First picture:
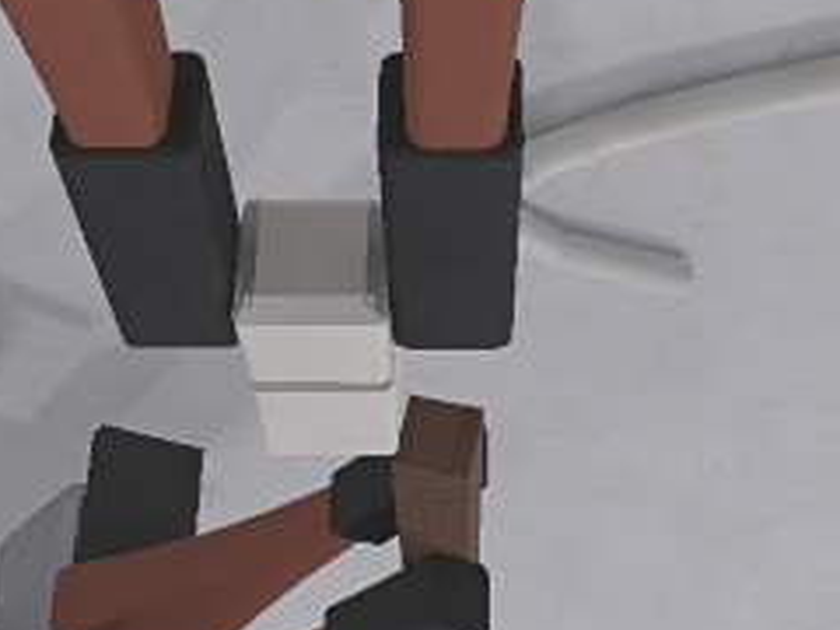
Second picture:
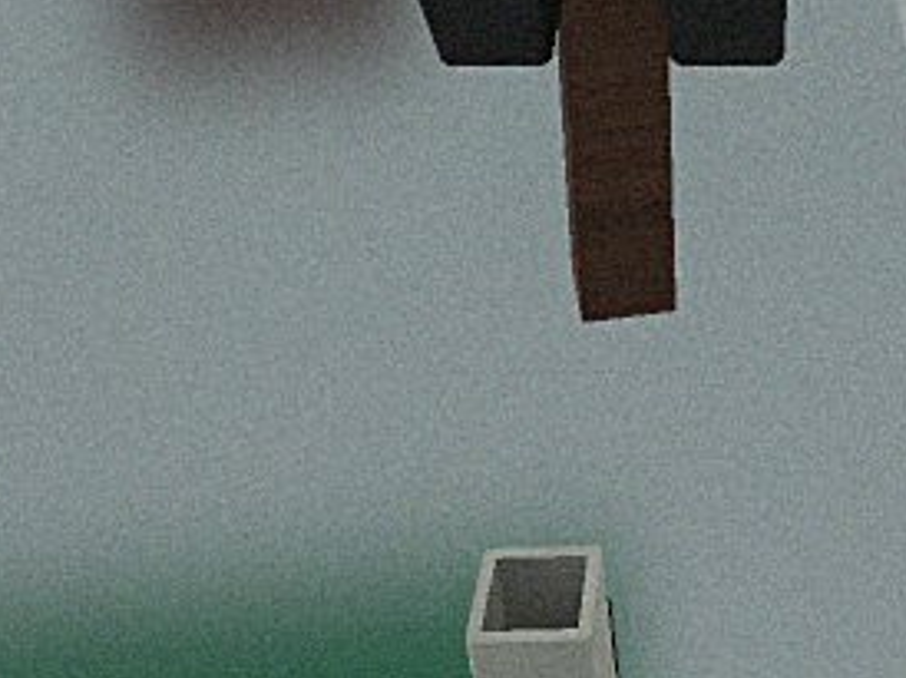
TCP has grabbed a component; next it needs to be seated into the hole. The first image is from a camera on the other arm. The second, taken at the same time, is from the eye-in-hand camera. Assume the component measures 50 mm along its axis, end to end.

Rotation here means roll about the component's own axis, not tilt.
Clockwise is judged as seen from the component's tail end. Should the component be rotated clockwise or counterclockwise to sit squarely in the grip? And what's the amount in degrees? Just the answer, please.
Clockwise, 12 degrees

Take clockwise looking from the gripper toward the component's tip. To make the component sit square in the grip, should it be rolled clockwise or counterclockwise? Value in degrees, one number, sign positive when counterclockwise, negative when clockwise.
-12

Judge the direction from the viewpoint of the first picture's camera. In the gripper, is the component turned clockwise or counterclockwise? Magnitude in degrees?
Clockwise, 12 degrees
